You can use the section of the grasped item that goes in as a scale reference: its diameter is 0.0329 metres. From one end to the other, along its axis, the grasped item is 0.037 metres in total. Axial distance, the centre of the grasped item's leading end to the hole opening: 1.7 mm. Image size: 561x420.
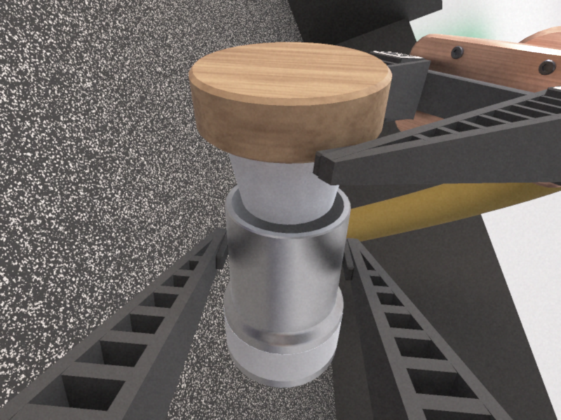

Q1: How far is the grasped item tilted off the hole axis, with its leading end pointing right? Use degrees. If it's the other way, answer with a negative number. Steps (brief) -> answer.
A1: Leading end at (287, 195)
30 mm back along its center line: (289, 93)
If it were straight, that would be at (292, 90)
The difference has a component of 3.0 px left
At about 4.09 px/mm, that's 3.0 / 4.09 = 0.7 mm
Its back end leans asin(0.7 / 30) = 1° that way, so its leading end points right
Answer: 1
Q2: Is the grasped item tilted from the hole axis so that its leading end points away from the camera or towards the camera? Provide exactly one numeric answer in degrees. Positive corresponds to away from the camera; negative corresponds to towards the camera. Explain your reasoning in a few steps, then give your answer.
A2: If it were straight, the grasped item would be seen about 60° from end-on
It's seen about 55° from end-on
Its back end leans 60 - 55 = 5° towards the camera, so its leading end points away from the camera
Answer: 5
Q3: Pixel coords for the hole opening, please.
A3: (287, 199)
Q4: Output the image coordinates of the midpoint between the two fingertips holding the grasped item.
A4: (252, 128)
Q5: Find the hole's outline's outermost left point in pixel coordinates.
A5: (232, 197)
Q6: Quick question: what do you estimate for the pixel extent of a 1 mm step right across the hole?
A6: 3.4
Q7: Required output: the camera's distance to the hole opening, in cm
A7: 10.4 cm
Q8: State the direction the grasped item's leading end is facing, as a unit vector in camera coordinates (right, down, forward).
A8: [0.00, 0.79, 0.61]
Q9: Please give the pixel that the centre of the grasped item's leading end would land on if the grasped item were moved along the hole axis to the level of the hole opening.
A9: (287, 200)
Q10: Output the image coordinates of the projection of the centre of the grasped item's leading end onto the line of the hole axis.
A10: (288, 195)
